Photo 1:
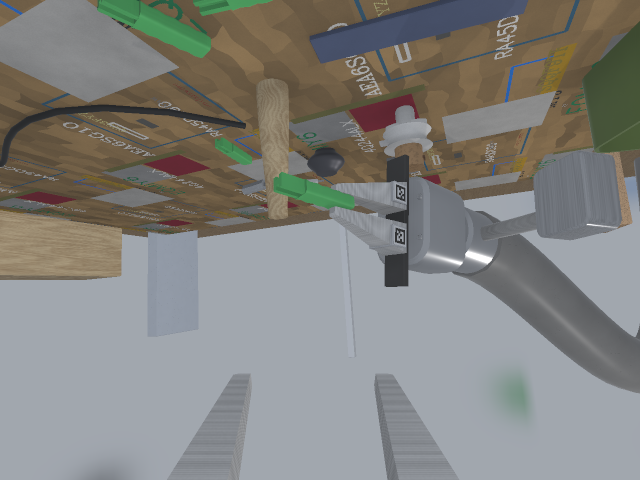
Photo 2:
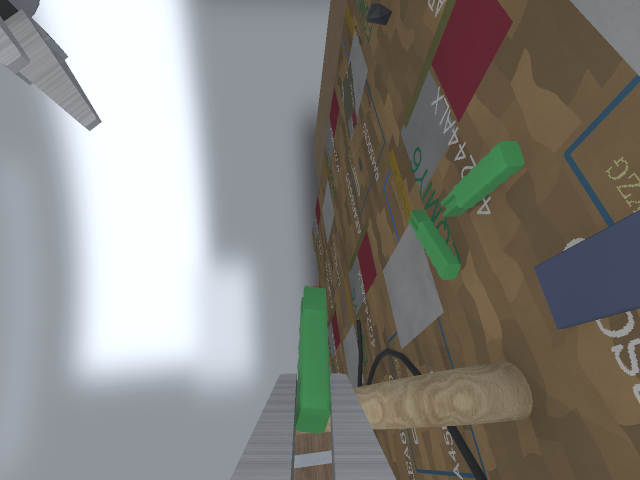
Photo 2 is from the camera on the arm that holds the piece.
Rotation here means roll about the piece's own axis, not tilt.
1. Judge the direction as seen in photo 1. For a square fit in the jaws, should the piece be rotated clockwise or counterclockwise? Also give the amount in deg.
11.0 degrees clockwise
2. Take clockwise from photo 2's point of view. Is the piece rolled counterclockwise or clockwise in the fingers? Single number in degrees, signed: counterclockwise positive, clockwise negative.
-11.0
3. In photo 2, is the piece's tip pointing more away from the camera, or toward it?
Away
